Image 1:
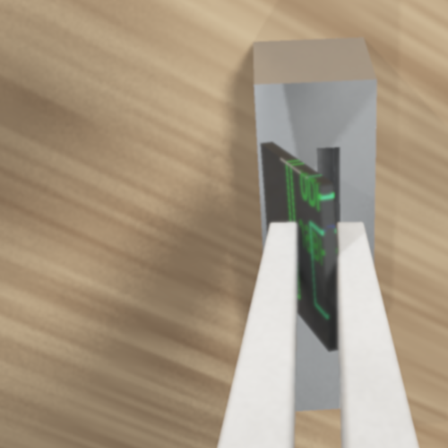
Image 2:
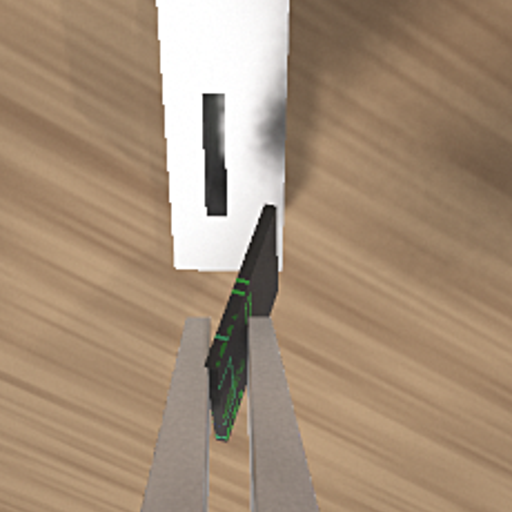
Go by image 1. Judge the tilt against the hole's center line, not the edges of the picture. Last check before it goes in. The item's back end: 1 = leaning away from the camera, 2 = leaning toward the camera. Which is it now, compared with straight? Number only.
2
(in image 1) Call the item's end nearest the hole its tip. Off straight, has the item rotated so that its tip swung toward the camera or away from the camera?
Away from the camera
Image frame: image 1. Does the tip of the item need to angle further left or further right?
Further right
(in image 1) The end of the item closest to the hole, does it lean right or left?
It leans left.
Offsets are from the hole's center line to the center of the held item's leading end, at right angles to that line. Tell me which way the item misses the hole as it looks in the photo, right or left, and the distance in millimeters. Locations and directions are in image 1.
Left, 10.3 millimeters
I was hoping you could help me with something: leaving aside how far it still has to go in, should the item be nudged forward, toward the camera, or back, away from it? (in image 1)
back
